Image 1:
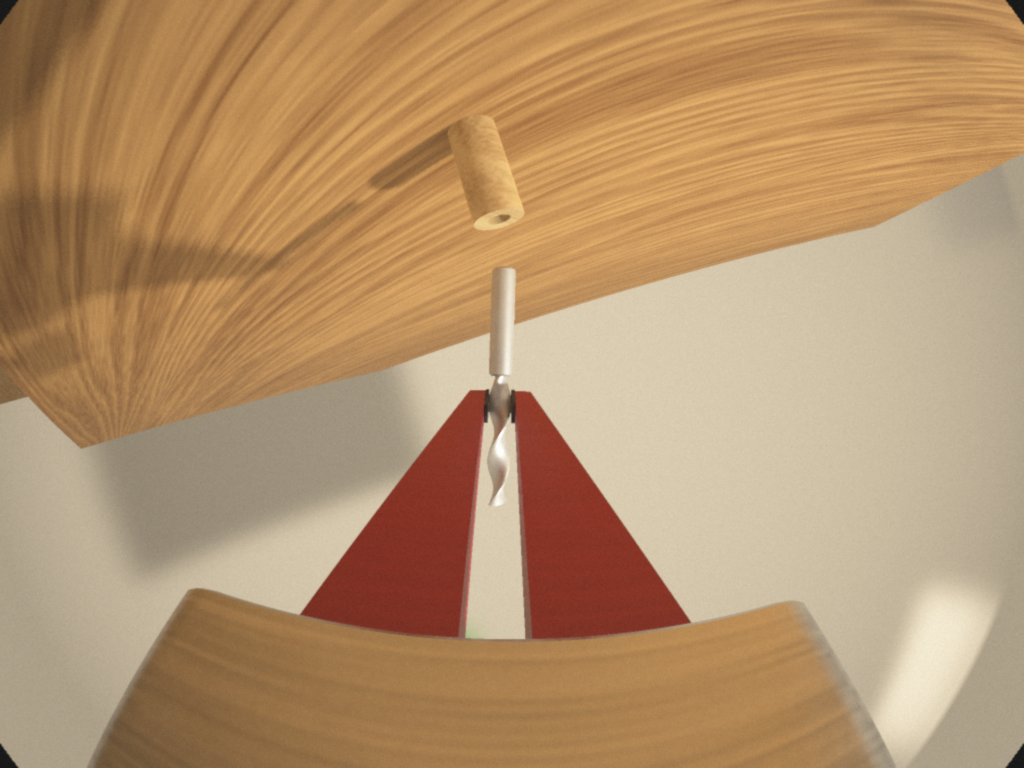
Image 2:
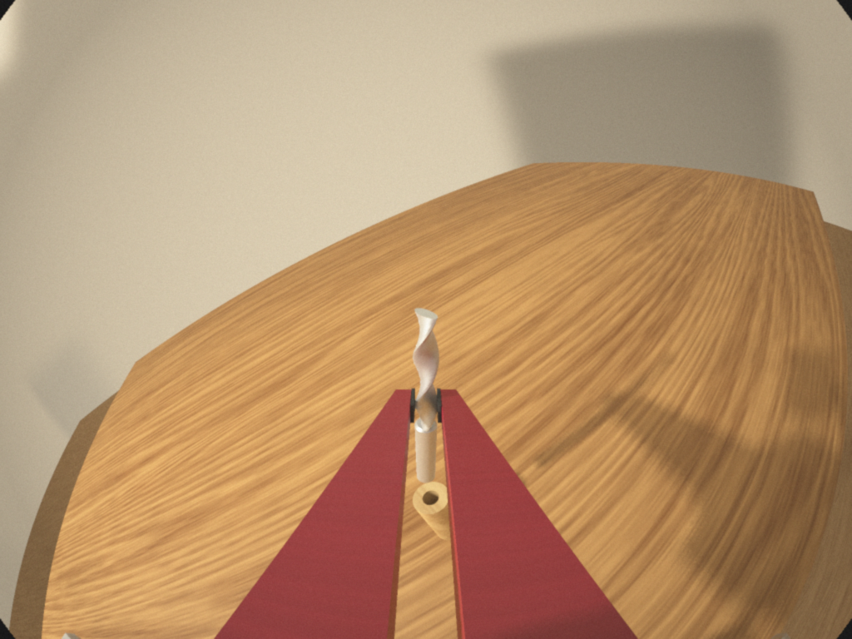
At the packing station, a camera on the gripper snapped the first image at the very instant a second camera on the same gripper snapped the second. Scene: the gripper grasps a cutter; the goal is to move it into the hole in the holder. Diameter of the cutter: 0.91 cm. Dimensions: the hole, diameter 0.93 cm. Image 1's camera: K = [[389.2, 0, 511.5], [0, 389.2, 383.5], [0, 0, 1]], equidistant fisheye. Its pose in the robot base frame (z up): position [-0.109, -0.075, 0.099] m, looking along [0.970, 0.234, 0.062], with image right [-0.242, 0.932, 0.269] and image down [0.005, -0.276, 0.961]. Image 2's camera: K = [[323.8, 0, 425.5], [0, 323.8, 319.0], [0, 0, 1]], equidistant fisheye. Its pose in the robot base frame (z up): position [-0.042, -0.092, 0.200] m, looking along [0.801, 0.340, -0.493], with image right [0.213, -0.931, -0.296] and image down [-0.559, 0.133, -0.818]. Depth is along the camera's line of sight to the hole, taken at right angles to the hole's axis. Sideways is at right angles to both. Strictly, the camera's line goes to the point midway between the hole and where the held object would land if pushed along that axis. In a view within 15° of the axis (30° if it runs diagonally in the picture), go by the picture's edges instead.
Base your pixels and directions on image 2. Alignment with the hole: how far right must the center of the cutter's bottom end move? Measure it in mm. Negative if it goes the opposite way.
-4.0
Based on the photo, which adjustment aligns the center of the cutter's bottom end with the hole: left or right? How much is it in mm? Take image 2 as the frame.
left, 4.0 mm
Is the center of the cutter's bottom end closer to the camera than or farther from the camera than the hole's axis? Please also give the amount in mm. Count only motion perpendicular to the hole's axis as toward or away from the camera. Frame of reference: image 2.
farther, 0.5 mm
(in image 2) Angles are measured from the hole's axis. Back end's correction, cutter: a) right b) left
b
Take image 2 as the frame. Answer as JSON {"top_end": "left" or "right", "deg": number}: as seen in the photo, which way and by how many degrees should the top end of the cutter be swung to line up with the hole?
{"top_end": "left", "deg": 15}
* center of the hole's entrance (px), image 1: [499, 219]
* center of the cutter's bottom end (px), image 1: [503, 268]
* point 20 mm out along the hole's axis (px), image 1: [513, 266]
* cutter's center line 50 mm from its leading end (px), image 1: [500, 398]
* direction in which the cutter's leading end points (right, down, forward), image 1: [0.03, -1.00, -0.06]
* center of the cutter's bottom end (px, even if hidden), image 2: [425, 476]
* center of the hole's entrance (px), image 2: [430, 497]
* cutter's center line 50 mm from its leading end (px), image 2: [425, 408]
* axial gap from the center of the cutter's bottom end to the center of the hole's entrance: 19.2 mm
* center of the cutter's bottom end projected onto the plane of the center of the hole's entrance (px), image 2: [436, 493]
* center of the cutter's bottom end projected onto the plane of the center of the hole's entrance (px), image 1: [490, 223]
